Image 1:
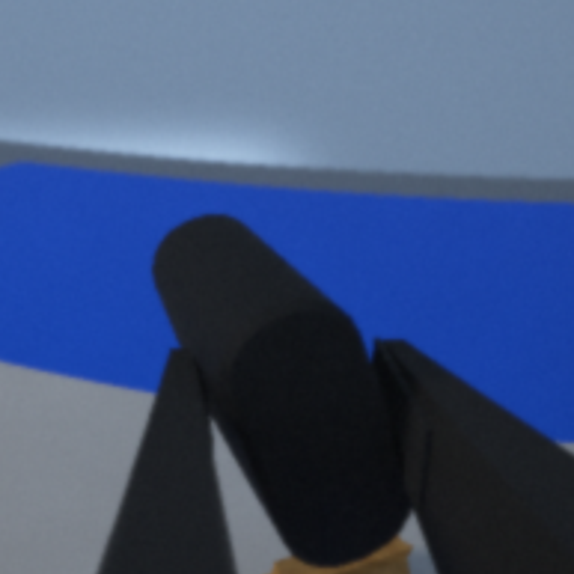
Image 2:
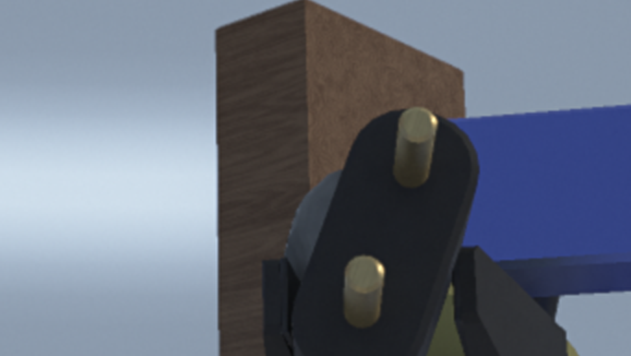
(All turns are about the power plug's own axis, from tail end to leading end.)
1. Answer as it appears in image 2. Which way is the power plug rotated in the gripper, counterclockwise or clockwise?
clockwise

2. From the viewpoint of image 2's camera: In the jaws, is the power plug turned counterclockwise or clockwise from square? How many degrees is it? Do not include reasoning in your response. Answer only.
clockwise, 21°

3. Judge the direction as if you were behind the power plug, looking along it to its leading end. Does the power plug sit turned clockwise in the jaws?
no

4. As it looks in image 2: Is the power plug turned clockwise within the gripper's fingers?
yes

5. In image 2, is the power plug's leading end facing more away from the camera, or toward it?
toward
